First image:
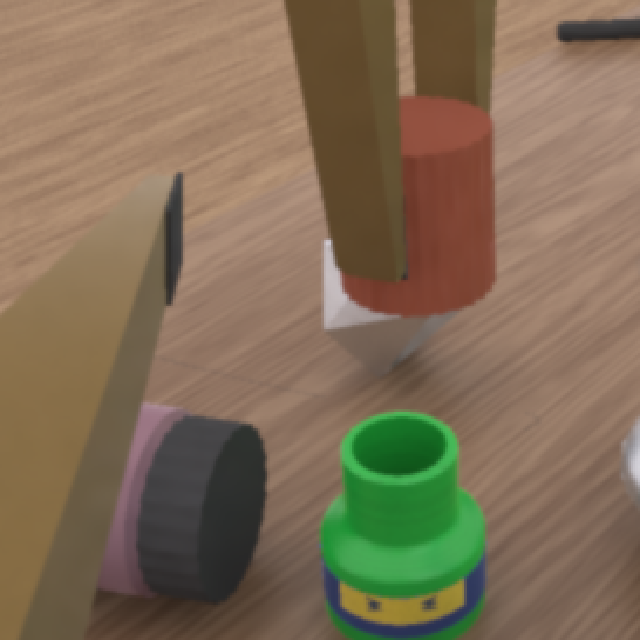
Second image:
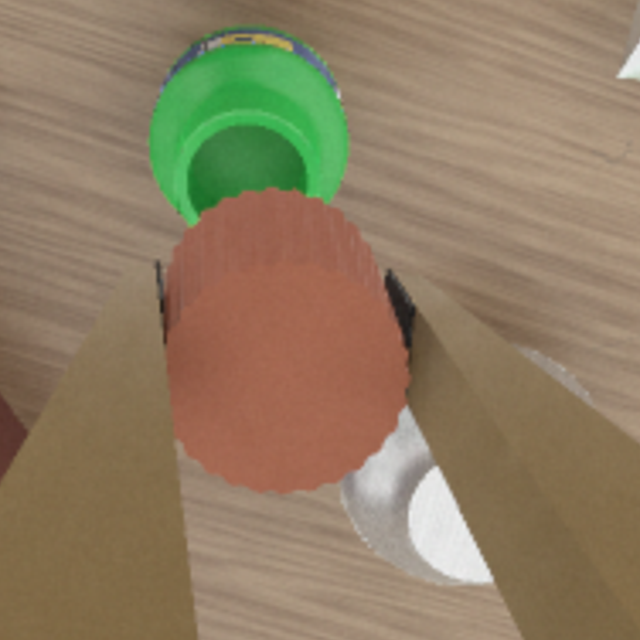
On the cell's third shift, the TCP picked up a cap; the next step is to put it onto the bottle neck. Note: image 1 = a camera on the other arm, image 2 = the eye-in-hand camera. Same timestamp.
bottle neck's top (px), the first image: x=399, y=445
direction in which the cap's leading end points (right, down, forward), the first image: [0.02, 0.88, 0.47]
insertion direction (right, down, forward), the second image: [-0.01, -0.42, 0.91]
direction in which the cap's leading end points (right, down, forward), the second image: [-0.05, -0.38, 0.92]
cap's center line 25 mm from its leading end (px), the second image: x=282, y=369
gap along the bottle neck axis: 34.4 mm
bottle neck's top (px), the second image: x=247, y=183
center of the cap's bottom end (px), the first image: x=418, y=279
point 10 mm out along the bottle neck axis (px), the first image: x=397, y=401
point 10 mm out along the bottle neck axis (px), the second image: x=246, y=204
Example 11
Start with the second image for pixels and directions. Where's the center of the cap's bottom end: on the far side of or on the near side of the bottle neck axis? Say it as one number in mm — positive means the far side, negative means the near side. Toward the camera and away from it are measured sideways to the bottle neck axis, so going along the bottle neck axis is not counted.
3.4
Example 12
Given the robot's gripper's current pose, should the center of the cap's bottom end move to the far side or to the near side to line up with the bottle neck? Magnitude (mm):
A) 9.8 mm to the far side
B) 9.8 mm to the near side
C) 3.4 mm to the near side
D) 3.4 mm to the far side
C
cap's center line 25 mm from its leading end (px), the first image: x=412, y=144
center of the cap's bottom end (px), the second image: x=272, y=292
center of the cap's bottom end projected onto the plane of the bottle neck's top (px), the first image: x=423, y=438
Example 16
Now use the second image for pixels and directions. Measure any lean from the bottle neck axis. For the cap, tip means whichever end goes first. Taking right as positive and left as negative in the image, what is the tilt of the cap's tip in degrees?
-2°
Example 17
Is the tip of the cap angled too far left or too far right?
Too far left
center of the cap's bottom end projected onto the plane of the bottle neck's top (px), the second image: x=271, y=206
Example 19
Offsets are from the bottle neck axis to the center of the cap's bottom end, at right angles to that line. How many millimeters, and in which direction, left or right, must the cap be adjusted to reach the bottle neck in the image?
3.5 mm, left
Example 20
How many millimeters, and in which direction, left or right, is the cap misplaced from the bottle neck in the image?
3.5 mm, right
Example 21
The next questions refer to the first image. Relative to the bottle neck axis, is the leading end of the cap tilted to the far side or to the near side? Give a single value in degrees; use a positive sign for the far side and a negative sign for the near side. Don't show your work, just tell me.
-3
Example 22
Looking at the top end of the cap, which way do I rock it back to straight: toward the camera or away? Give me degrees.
Toward the camera, 3°
